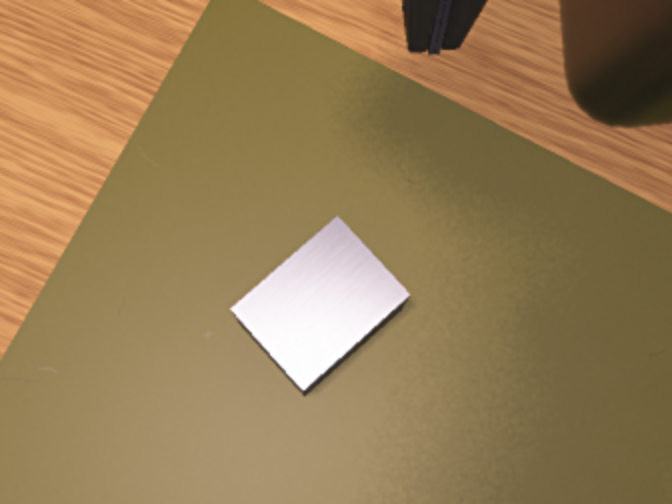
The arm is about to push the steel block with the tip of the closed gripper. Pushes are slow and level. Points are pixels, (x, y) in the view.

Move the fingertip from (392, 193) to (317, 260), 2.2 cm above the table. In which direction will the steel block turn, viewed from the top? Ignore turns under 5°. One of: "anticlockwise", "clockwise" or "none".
anticlockwise
